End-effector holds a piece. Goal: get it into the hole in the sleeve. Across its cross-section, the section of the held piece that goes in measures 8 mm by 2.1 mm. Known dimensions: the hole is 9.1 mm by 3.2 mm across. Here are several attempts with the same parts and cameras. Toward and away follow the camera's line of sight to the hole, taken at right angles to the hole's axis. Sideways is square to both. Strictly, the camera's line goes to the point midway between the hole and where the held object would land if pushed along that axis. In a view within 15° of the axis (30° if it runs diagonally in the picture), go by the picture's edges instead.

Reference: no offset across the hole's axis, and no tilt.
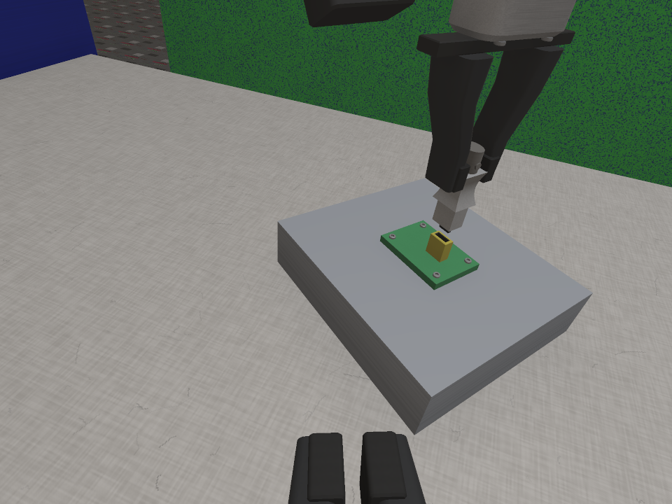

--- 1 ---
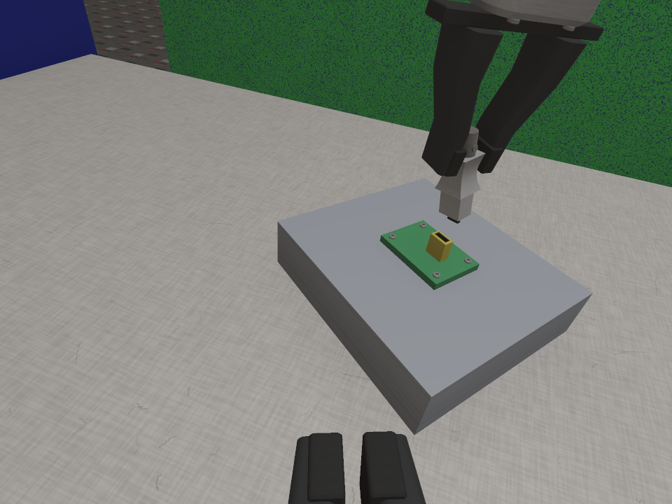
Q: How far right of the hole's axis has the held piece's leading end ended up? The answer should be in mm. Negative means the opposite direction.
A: 3.4
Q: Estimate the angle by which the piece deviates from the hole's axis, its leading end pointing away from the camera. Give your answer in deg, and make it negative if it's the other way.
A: 0
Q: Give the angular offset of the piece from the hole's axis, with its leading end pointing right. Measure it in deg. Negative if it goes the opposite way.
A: 10

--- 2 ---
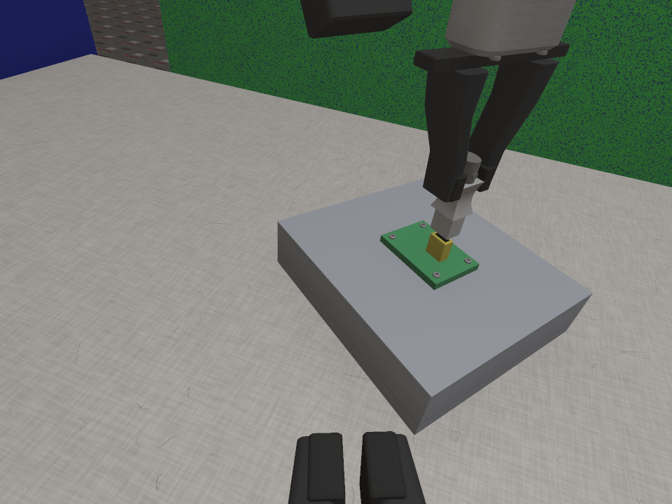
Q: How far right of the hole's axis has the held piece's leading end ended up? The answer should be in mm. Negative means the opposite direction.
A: 0.2
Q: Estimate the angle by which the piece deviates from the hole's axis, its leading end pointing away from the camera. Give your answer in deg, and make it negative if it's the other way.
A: 0
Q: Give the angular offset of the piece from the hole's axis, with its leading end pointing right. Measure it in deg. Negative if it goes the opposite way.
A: 0
